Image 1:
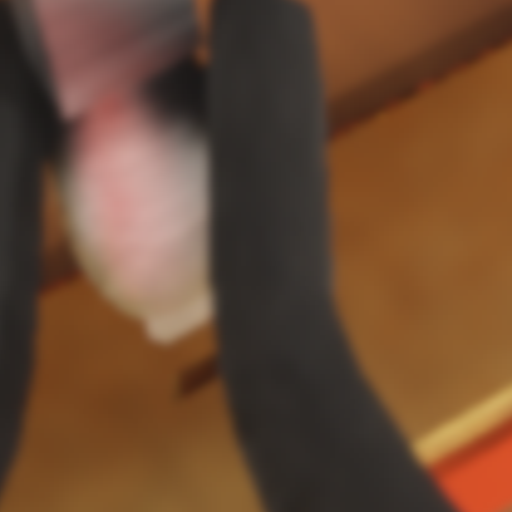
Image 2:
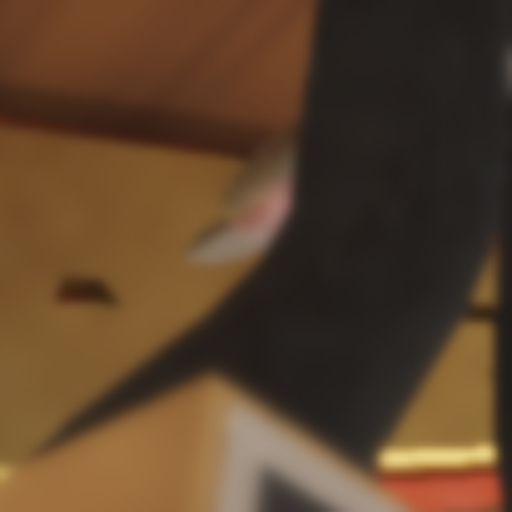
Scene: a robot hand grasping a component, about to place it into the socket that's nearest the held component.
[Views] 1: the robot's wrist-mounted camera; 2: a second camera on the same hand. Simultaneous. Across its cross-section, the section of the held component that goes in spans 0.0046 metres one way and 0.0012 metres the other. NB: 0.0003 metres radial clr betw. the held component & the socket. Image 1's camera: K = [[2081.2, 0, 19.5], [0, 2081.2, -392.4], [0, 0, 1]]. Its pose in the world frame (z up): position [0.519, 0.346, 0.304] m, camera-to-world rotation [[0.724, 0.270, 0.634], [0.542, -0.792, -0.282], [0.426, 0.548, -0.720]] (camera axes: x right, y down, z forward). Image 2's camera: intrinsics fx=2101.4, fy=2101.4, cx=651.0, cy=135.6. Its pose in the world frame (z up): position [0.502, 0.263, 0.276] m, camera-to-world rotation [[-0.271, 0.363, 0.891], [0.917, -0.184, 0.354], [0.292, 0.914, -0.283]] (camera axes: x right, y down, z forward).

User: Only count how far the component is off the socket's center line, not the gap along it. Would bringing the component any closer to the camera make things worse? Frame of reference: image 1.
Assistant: Yes
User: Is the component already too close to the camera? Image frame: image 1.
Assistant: Yes
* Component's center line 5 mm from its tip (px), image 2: (260, 218)
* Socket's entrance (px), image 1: (203, 372)
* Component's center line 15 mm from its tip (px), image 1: (146, 178)
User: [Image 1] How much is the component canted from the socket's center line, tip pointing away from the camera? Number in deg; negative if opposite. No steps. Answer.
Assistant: -4
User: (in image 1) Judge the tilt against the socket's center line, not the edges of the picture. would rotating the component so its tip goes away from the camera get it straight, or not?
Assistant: yes
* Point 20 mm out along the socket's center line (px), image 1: (163, 206)
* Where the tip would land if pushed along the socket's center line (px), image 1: (201, 403)
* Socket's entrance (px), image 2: (85, 290)
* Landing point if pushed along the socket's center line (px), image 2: (77, 317)
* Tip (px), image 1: (182, 327)
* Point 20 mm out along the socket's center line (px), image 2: (335, 161)
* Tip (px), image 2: (196, 256)
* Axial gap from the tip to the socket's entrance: 10 mm
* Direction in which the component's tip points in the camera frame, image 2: [-0.80, 0.45, 0.39]
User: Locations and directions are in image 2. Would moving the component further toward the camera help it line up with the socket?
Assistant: No
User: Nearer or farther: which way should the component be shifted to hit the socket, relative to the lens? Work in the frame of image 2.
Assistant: Farther
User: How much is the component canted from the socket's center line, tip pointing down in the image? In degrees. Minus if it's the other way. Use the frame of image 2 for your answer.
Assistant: +3
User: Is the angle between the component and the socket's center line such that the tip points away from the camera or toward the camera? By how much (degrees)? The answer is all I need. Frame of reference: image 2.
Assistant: 3 degrees toward
